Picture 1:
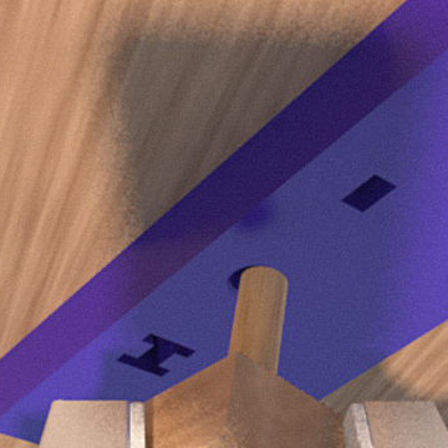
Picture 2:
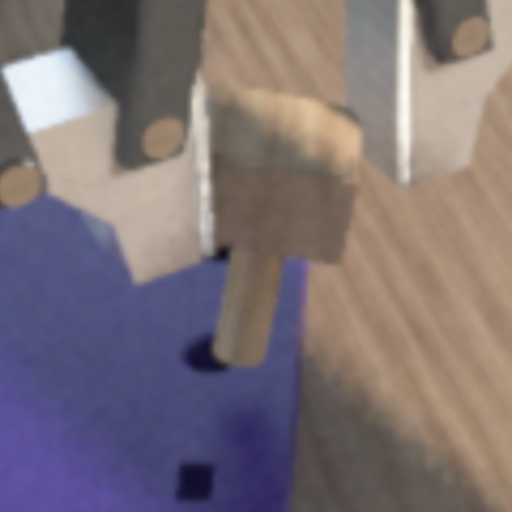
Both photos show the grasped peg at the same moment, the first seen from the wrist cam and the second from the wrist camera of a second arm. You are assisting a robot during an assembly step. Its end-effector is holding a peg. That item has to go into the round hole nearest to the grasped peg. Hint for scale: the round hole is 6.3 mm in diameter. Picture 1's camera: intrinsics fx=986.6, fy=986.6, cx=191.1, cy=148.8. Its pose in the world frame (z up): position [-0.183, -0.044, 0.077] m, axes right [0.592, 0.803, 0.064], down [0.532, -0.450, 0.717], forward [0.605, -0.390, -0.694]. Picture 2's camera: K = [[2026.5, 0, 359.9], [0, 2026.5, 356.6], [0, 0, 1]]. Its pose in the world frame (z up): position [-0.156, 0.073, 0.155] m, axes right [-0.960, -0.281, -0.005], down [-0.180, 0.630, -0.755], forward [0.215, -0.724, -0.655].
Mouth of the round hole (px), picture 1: [253, 281]
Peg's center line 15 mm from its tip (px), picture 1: [249, 382]

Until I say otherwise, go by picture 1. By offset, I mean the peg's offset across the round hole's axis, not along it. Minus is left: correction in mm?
-1 mm

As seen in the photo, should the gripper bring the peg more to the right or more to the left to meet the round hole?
It should bring it more to the left.
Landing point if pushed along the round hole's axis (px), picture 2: [241, 386]
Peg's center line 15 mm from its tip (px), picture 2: [260, 242]
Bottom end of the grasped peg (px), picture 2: [239, 352]
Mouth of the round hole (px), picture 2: [210, 352]

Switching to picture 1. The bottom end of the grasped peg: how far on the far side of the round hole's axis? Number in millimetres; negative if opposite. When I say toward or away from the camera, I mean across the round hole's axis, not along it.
-7

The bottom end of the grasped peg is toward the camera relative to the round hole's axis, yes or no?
Yes
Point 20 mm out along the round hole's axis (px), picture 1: [270, 414]

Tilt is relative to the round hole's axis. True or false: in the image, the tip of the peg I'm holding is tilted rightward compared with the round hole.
True
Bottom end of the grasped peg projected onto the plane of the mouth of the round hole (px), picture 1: [259, 249]

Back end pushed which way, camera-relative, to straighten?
Away from the camera.

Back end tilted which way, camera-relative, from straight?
Toward the camera.
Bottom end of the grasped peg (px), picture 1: [264, 281]

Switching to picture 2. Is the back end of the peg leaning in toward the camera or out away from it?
away

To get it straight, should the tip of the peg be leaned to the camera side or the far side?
Lean it 6° to the far side.
